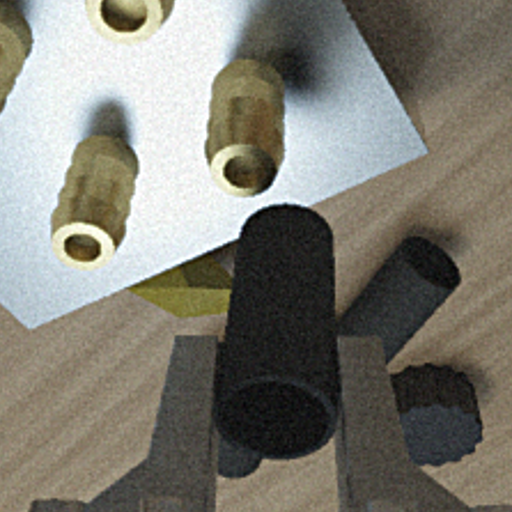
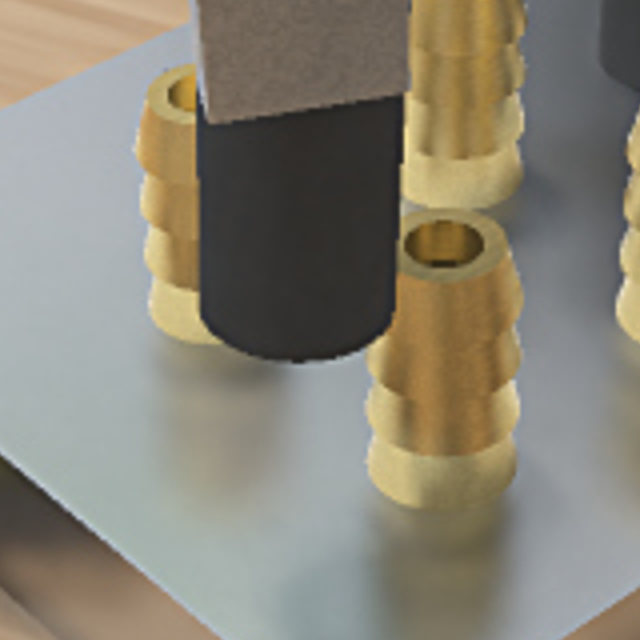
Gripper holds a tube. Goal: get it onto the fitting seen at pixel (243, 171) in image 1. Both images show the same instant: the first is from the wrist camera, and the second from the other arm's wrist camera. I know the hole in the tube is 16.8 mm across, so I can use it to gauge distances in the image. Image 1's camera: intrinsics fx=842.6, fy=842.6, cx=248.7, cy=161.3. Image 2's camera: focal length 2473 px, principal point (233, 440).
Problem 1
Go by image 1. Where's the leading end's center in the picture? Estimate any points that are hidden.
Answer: (286, 240)

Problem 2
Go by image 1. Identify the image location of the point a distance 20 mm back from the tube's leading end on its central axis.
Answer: (281, 309)

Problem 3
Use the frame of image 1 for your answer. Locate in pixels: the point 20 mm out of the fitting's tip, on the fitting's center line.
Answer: (240, 241)

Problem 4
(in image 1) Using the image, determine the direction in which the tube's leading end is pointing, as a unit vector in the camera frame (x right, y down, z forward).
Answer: [0.08, -0.54, 0.84]

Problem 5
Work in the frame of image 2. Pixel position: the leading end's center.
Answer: (296, 307)

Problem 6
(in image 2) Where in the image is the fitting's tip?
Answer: (444, 244)

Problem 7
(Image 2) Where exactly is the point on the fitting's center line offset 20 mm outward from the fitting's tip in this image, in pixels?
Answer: (445, 74)

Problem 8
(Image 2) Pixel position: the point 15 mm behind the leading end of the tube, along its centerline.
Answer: (299, 175)

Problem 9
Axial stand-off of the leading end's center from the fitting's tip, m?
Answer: 0.001 m

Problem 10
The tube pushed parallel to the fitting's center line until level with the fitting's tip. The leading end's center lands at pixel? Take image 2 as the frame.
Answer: (296, 315)

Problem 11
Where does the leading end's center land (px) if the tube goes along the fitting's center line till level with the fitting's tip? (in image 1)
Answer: (286, 237)

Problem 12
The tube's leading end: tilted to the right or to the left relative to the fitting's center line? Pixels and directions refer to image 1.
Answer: right

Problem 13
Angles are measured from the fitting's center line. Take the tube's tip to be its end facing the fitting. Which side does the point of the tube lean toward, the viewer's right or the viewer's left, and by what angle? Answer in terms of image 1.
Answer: The viewer's right, 3°

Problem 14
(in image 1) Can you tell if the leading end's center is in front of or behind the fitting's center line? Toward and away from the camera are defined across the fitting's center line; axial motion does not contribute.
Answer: behind

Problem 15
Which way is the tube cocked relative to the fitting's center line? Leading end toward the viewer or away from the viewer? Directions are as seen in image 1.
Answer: away

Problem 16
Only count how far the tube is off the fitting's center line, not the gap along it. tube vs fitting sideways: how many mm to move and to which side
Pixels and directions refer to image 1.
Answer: 8 mm, left

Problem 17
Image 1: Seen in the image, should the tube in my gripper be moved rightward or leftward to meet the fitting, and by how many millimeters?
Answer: Leftward, 8 mm

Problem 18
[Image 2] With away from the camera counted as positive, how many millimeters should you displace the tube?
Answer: 11 mm

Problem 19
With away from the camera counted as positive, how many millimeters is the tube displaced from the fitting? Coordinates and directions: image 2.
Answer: -11 mm
